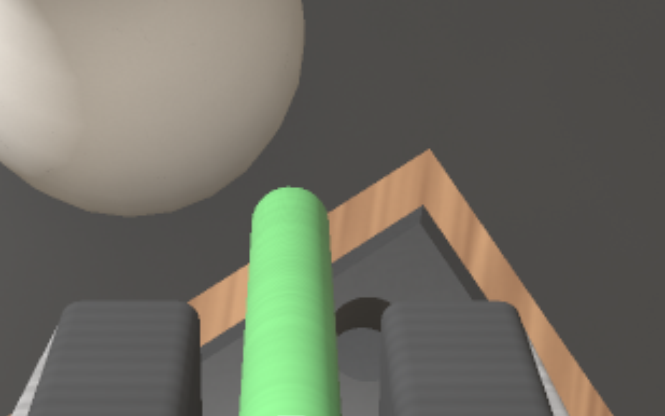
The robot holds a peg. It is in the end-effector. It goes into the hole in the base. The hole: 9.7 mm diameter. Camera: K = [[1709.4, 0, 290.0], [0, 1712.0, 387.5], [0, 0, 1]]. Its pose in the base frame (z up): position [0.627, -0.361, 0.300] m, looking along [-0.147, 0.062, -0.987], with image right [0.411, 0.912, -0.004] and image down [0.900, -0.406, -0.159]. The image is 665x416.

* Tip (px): [290, 224]
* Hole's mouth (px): [368, 339]
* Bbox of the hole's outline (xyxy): [325, 297, 411, 381]
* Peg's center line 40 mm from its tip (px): [290, 389]
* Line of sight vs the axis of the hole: 11°
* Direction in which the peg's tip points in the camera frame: [0.00, -0.40, 0.92]
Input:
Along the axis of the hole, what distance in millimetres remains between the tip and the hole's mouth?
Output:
Hard to tell when looking along the axis: about 23 to 43 mm. A side view would help.
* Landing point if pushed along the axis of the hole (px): [291, 285]
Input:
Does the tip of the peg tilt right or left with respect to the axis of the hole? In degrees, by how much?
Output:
0°
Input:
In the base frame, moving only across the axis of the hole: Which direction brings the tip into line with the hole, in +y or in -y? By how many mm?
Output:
+y, 5 mm
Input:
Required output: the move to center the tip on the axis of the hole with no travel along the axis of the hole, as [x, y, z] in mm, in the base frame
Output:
[9.2, 5.4, 0.0]
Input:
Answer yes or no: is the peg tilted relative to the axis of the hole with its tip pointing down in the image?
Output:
No
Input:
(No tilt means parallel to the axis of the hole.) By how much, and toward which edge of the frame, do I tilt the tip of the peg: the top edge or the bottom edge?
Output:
33° toward the bottom edge
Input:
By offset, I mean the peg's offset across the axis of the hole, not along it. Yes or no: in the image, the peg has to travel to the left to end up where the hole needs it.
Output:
No
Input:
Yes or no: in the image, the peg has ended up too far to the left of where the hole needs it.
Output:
Yes
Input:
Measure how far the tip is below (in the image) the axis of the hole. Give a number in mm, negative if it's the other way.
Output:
-6
